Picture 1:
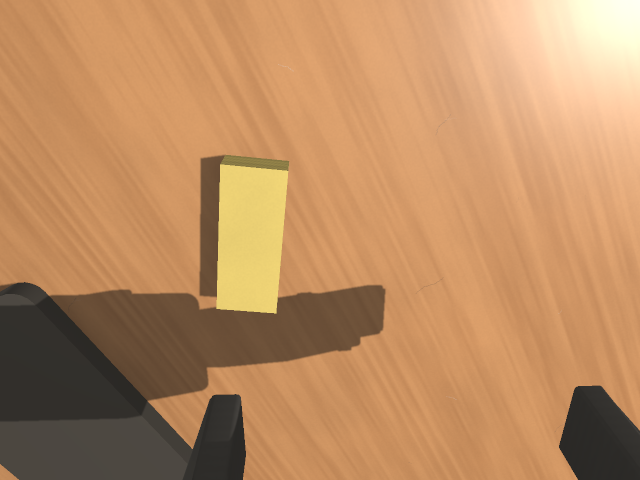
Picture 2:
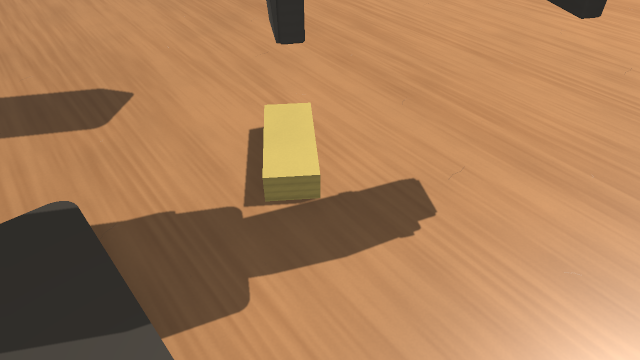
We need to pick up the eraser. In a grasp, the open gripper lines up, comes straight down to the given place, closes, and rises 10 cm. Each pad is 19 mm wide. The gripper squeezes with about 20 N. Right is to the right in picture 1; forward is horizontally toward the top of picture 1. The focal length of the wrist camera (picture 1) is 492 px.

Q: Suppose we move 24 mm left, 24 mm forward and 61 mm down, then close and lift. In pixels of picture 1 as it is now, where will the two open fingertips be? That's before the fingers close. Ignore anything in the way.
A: [191, 243] and [431, 239]

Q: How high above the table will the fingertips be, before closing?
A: 6 mm

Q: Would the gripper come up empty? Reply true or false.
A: false
